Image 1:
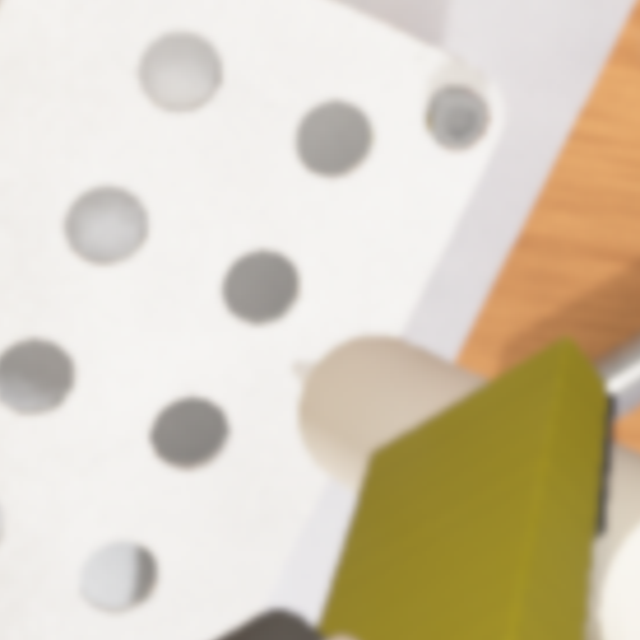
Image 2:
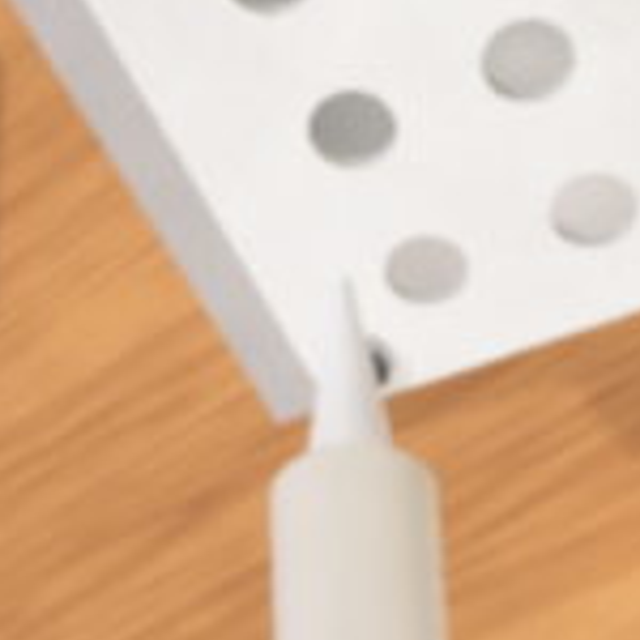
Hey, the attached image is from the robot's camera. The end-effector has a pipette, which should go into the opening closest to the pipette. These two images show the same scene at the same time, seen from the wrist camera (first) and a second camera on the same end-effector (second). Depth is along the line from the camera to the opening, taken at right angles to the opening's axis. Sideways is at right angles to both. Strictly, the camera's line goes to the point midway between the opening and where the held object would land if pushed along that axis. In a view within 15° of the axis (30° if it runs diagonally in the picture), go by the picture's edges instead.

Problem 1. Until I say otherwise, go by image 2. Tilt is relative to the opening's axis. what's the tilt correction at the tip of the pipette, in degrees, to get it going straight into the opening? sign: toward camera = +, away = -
-10°
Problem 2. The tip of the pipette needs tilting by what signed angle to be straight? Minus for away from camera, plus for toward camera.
-10°
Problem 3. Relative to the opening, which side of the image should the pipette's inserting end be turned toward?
Right
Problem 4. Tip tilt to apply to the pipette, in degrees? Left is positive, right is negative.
-5°
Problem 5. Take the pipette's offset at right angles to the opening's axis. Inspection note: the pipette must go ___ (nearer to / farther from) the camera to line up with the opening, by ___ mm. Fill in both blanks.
Farther from, 0.7 mm
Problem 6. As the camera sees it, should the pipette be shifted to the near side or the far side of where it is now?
the far side
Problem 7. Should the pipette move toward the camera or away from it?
away
